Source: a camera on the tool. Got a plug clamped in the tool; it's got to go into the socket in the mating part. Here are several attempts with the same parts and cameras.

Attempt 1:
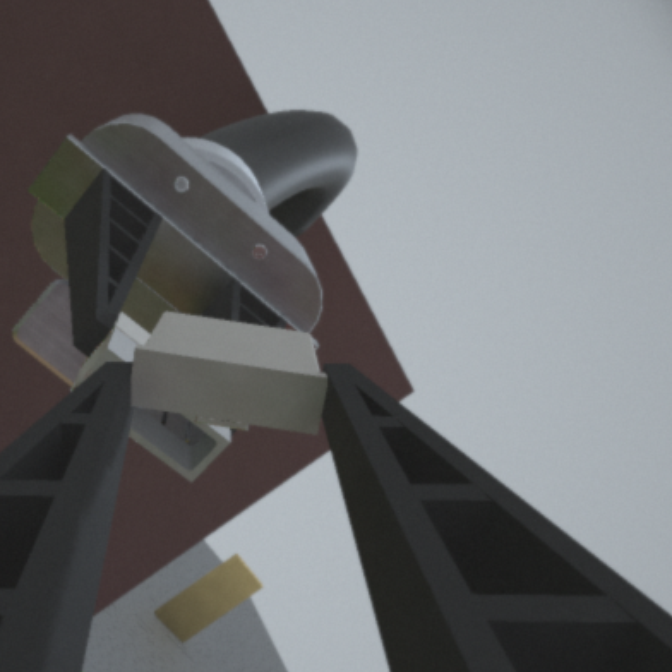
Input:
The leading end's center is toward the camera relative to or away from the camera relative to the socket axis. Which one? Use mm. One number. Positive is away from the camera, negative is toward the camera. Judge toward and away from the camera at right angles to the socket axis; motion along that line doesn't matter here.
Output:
-17.5
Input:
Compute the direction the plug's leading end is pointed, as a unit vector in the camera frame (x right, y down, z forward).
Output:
[0.08, -0.31, 0.95]

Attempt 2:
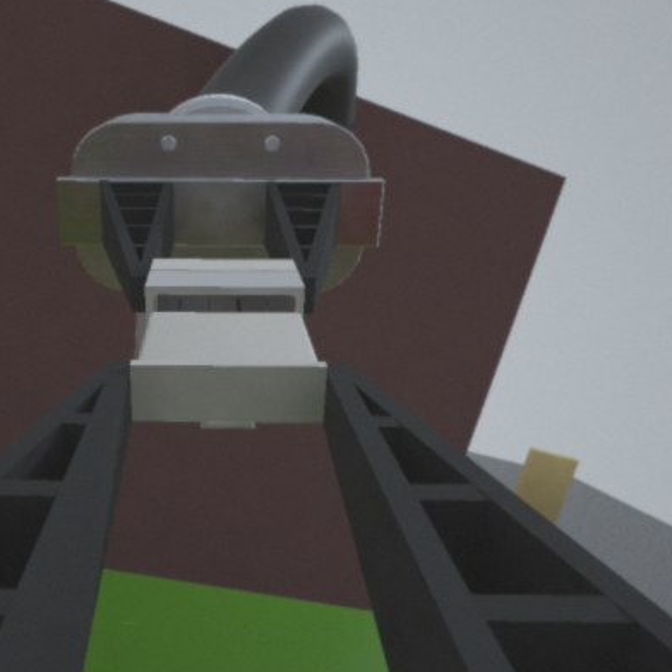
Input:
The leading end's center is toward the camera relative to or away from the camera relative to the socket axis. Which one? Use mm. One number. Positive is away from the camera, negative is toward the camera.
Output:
0.0
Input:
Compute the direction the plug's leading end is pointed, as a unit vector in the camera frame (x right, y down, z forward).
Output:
[0.01, -0.38, 0.92]

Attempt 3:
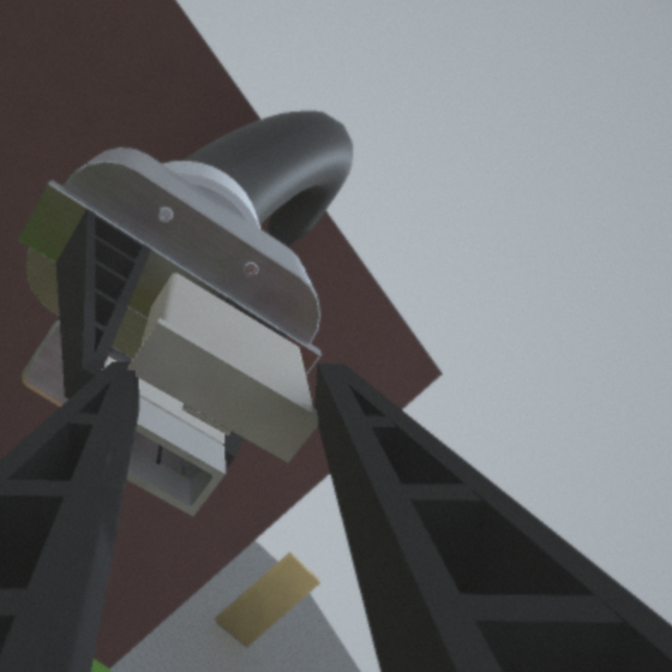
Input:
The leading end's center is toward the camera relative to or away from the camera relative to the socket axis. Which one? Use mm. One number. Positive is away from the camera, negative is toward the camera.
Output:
-29.8
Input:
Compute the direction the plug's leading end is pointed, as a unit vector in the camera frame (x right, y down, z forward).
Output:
[0.03, -0.43, 0.90]
